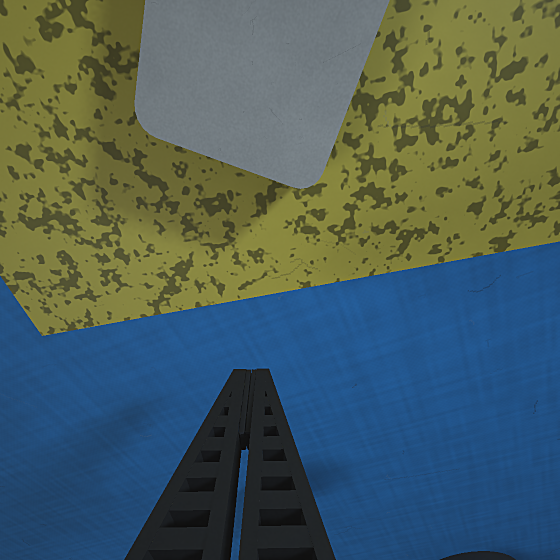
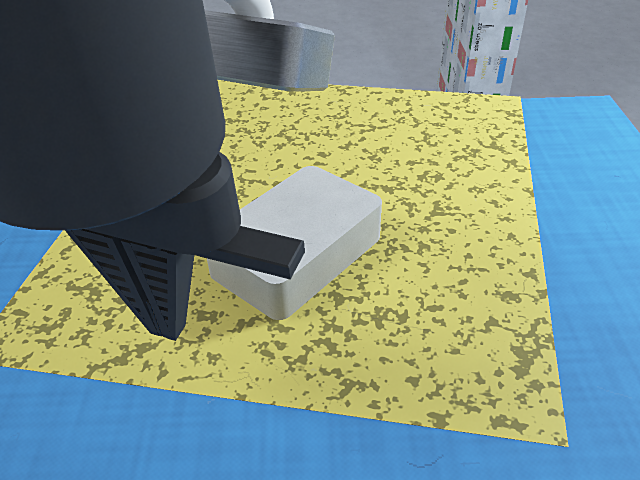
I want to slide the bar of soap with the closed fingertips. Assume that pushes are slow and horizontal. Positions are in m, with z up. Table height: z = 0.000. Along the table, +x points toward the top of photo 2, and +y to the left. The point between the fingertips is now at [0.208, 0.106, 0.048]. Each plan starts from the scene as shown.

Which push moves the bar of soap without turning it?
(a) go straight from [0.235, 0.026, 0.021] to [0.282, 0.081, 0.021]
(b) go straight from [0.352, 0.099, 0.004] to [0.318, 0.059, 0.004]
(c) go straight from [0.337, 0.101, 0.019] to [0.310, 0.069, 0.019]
(c)

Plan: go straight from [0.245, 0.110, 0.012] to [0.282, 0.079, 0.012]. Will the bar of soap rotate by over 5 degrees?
No

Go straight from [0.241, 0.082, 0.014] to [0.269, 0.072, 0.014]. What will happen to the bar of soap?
It slides along with almost no turn.
